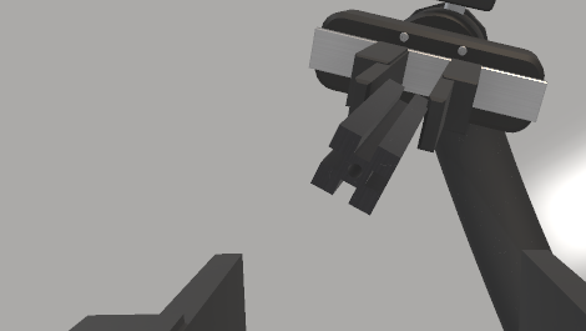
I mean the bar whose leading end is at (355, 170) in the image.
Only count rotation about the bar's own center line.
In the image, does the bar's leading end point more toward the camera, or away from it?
toward
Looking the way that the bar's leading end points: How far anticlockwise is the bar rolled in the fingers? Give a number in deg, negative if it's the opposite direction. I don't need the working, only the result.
+15
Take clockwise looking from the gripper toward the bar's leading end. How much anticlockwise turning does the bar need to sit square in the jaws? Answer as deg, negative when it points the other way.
-15
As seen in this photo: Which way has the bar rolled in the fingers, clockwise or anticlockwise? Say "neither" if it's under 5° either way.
clockwise
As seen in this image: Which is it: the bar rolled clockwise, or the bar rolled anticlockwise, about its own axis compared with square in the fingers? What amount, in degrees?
clockwise, 15°
